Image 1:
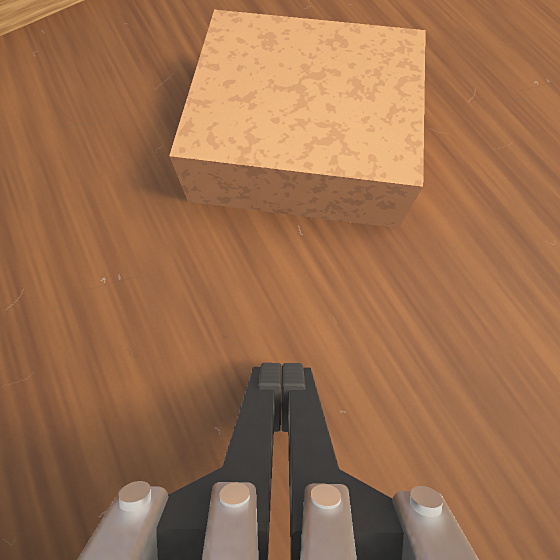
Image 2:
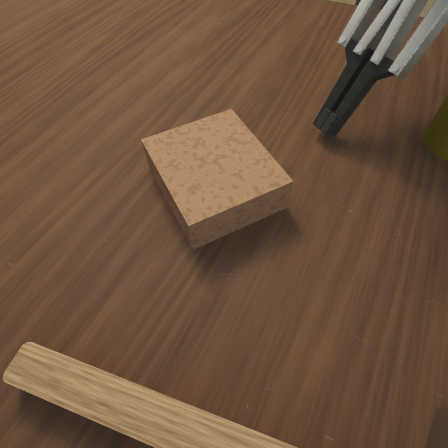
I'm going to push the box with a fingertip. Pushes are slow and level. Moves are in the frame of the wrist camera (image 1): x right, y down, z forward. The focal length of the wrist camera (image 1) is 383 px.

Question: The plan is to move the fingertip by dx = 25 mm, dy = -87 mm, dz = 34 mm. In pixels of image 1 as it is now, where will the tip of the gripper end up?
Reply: (347, 134)

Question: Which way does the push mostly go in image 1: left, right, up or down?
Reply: up

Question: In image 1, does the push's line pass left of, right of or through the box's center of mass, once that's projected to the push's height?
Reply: Right of it

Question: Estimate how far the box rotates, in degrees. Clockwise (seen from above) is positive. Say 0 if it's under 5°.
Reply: -25

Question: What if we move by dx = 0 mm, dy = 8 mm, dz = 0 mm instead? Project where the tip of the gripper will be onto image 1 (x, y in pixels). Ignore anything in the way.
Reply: (281, 410)

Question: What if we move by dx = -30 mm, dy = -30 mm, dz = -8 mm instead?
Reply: (172, 282)
